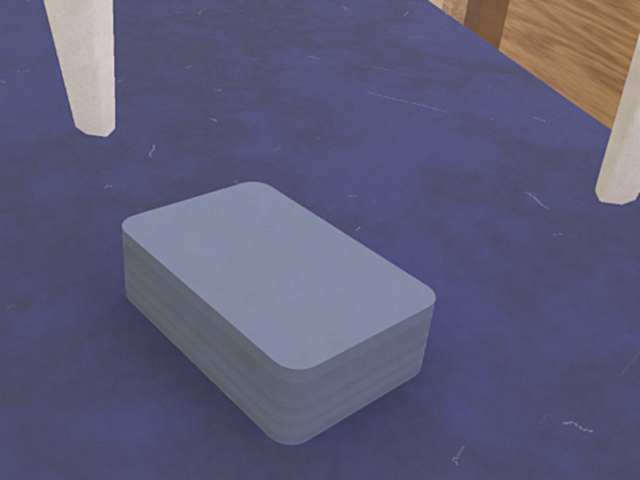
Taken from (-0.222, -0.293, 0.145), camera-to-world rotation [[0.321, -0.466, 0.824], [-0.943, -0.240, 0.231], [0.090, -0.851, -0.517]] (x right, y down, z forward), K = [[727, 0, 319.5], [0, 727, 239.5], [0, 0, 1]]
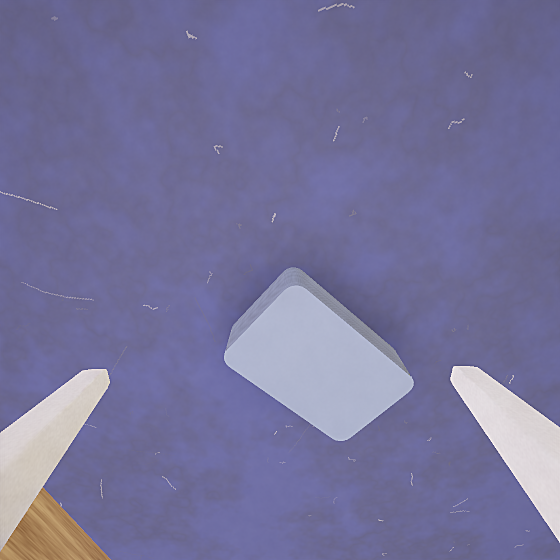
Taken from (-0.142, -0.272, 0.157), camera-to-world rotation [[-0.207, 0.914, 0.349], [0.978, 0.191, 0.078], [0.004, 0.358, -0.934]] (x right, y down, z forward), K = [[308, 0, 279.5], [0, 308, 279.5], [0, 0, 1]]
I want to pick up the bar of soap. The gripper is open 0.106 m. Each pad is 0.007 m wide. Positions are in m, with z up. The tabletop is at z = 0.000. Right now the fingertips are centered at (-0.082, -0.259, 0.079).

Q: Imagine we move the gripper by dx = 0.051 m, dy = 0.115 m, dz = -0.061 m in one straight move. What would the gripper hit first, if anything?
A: The bar of soap
